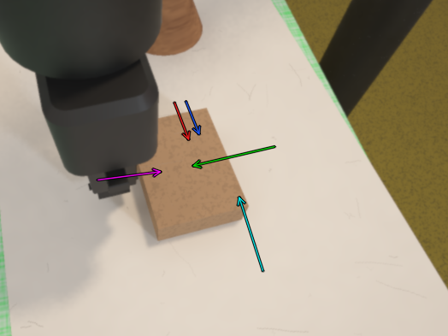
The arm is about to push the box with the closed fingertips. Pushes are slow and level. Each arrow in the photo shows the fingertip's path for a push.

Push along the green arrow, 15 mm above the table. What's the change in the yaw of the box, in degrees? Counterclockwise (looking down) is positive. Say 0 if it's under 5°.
0

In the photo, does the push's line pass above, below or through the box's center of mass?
Through it

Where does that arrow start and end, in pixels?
From [274, 146] to [193, 165]
